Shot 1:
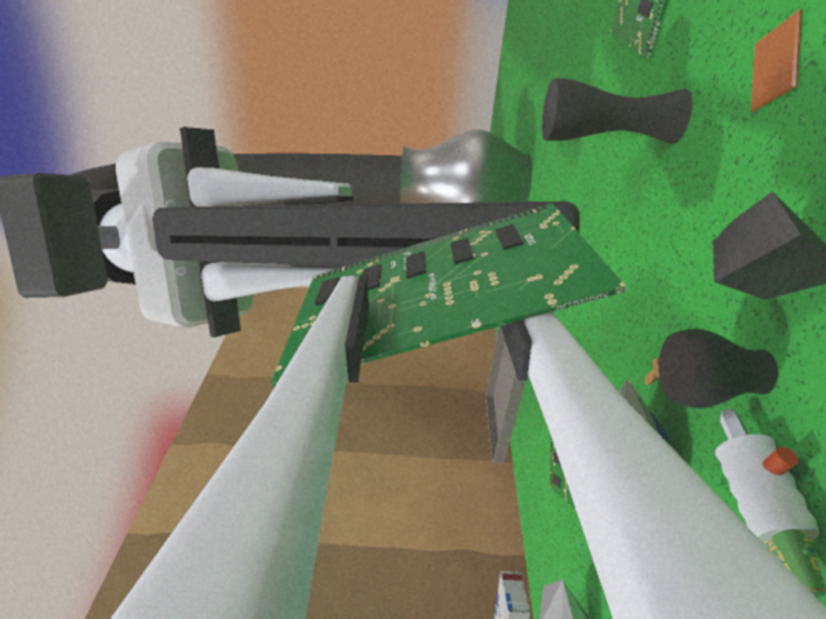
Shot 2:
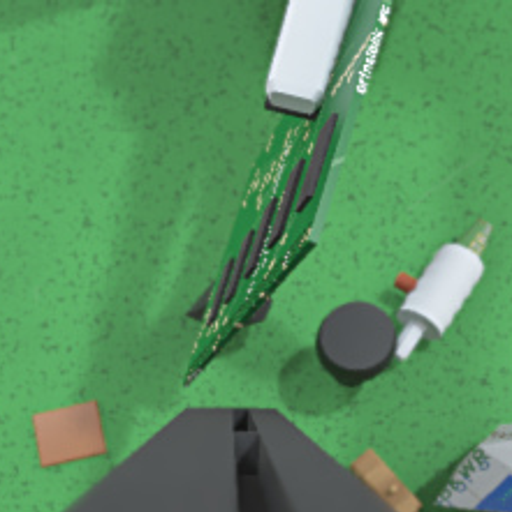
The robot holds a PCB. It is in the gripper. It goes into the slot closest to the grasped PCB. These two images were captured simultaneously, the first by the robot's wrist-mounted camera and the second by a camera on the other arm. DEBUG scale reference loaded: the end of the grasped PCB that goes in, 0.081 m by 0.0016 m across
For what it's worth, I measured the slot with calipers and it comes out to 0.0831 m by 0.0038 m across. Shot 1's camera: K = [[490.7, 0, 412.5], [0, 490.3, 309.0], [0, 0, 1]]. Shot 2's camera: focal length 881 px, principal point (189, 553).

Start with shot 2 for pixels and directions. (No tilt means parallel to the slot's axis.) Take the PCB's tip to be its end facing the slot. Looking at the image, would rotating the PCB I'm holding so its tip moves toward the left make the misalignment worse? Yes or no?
Yes
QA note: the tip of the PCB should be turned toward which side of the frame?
Right
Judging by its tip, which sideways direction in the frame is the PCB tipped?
Left
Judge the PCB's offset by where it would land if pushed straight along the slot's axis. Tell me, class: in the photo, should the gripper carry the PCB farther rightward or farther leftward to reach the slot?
It should carry it farther rightward.
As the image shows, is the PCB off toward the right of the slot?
No
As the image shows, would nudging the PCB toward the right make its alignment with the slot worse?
No
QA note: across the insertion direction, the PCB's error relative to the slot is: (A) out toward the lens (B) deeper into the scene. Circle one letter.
B
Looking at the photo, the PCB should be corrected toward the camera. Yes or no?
Yes
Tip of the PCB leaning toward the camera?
Yes
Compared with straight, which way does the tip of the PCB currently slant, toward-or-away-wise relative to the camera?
Toward the camera
